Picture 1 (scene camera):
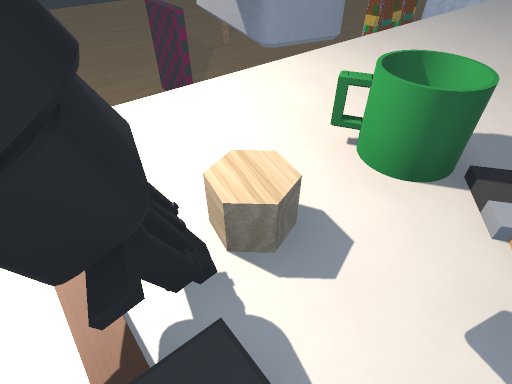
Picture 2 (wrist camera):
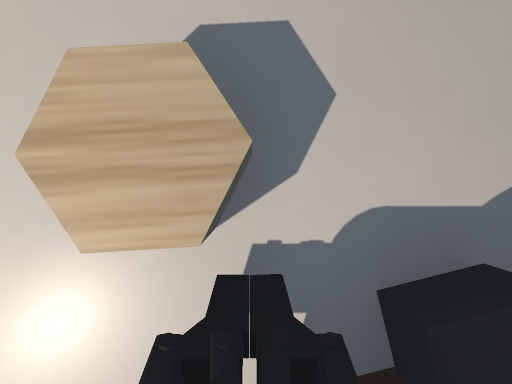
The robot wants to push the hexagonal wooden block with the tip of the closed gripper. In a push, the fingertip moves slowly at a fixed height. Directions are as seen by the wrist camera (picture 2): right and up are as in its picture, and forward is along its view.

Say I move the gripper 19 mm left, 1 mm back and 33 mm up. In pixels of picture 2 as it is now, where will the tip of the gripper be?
(196, 194)

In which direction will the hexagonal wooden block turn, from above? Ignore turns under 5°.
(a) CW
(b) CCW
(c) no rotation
c
